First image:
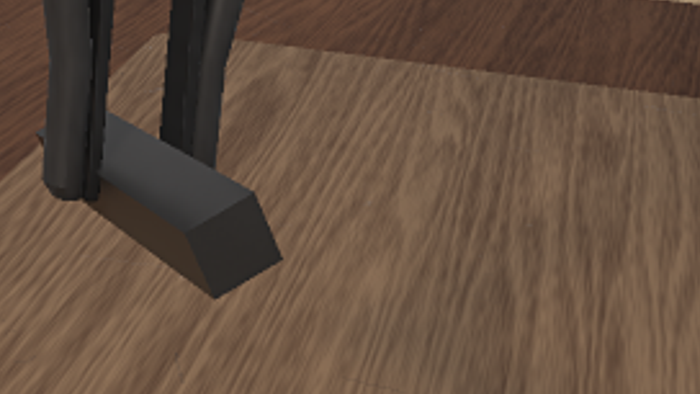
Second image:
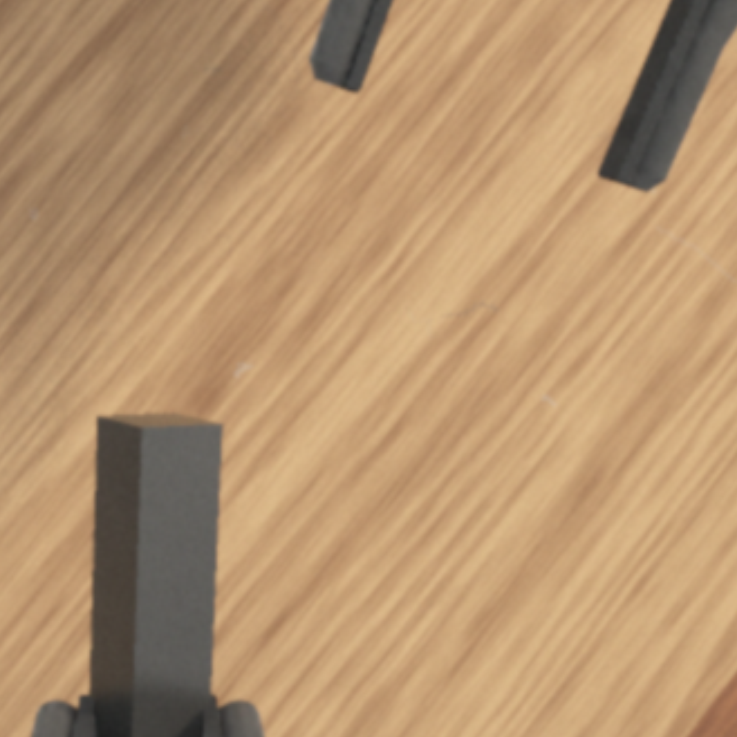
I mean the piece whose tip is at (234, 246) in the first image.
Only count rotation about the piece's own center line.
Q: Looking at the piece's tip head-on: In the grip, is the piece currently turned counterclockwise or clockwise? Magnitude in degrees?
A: 30.3° counterclockwise
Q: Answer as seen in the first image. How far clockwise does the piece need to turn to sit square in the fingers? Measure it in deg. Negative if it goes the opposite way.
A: 30.3
